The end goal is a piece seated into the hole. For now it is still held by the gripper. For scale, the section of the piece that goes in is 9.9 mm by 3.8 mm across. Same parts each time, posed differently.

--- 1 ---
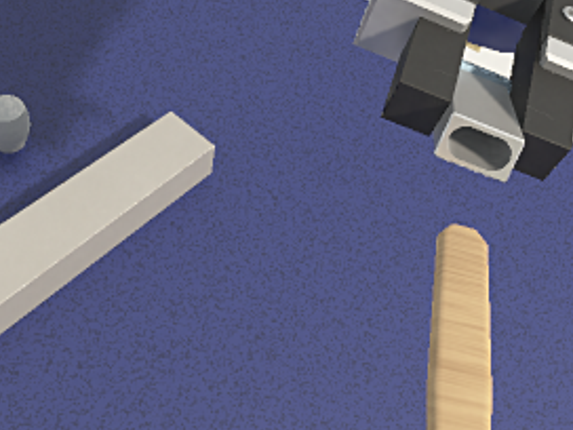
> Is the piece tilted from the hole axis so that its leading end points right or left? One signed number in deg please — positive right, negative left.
4
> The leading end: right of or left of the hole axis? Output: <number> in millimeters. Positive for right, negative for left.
-5.6
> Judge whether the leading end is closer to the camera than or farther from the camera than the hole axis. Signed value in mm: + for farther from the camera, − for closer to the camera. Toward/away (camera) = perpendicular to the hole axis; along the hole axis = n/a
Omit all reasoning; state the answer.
11.6
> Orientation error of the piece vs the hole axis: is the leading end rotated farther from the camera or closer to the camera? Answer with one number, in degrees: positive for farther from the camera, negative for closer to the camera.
-7
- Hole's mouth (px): [479, 148]
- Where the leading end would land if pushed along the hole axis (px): [459, 204]

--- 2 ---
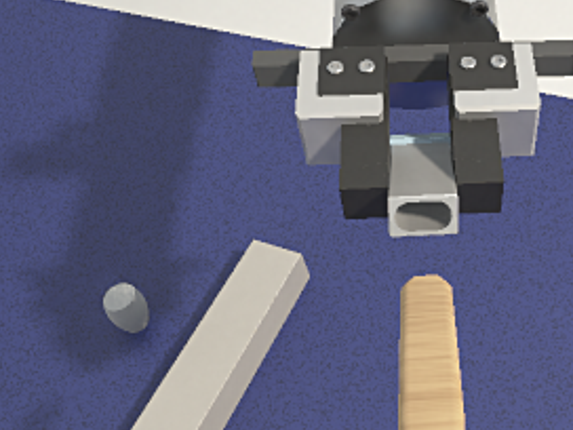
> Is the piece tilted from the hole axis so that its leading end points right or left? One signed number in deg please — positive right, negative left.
0
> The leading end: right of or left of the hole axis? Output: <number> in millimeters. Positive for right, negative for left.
0.0
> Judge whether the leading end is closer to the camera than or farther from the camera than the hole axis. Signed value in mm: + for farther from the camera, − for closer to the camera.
0.0
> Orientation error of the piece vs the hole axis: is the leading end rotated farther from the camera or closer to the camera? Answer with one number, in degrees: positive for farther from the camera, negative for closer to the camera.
0
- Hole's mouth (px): [423, 216]
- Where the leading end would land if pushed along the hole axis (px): [423, 216]

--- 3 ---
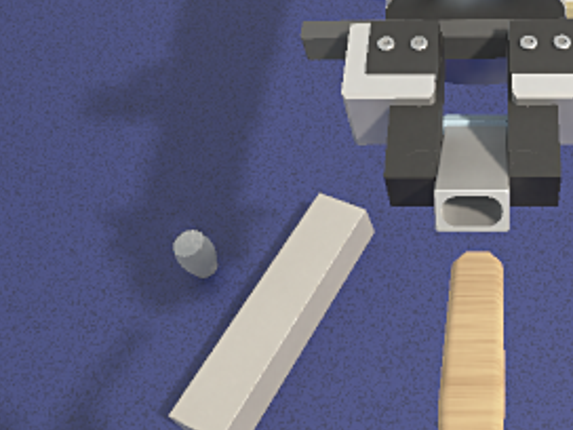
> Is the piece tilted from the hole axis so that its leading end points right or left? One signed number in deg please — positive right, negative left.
0
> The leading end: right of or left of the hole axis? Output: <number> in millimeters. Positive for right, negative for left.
1.7
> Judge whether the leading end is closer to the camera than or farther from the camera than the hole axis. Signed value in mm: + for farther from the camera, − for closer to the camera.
0.4
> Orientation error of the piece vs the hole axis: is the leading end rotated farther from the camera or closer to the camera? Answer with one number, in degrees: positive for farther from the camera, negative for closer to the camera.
0
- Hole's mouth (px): [471, 211]
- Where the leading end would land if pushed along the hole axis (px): [479, 213]

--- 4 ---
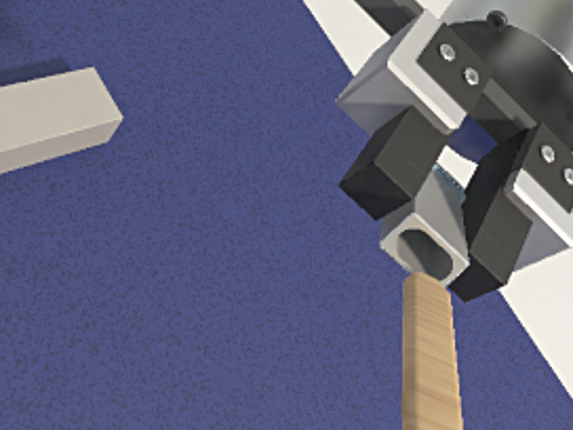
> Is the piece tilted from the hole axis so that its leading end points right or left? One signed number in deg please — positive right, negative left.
-1
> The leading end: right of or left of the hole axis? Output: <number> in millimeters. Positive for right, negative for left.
0.3
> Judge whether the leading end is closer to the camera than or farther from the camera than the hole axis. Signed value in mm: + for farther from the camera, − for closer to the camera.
3.8
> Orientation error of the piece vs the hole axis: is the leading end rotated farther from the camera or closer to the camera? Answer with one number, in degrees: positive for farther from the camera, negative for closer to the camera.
-2
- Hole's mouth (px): [424, 255]
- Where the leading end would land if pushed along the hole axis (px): [426, 272]

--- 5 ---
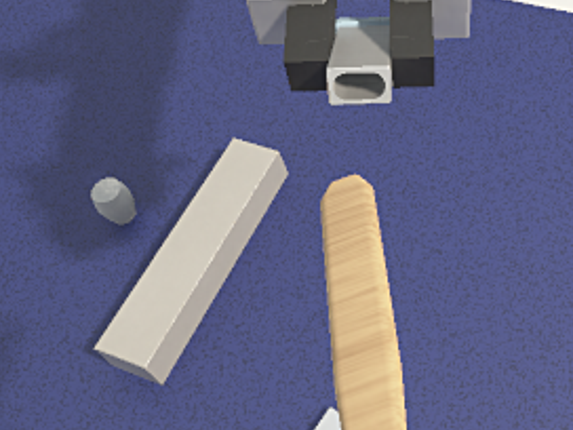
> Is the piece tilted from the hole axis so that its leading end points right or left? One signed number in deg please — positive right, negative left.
-10
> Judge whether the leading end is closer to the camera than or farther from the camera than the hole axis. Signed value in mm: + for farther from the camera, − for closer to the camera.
-5.6
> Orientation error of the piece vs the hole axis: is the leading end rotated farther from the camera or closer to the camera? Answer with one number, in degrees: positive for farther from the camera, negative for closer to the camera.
-12
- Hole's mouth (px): [359, 86]
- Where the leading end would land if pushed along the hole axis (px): [362, 65]

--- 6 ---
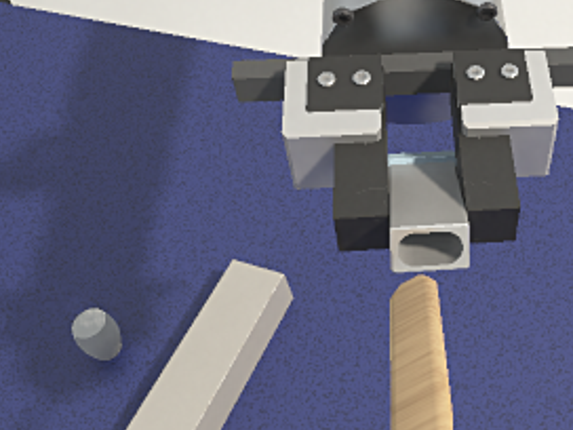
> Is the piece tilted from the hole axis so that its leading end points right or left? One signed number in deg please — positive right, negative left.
0
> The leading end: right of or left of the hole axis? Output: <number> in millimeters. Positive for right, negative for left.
-4.1
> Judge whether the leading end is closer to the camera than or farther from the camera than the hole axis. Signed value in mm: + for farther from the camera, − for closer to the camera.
4.1
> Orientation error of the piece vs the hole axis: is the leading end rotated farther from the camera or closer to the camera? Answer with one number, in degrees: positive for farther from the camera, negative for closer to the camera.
0
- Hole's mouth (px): [430, 249]
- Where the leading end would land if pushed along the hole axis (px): [411, 269]

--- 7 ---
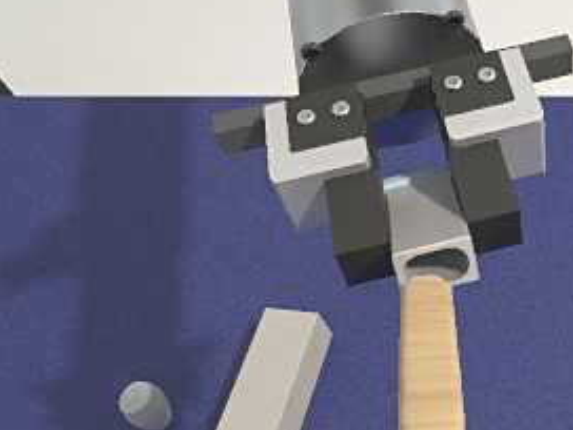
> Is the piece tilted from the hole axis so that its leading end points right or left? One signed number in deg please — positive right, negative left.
4
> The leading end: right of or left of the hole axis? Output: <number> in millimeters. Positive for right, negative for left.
-2.5
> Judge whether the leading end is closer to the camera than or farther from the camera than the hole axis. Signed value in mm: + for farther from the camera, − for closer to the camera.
1.0
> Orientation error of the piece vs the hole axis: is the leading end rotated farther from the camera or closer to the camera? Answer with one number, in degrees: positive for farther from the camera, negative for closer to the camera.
-1
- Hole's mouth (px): [436, 268]
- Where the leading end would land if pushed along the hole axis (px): [424, 275]
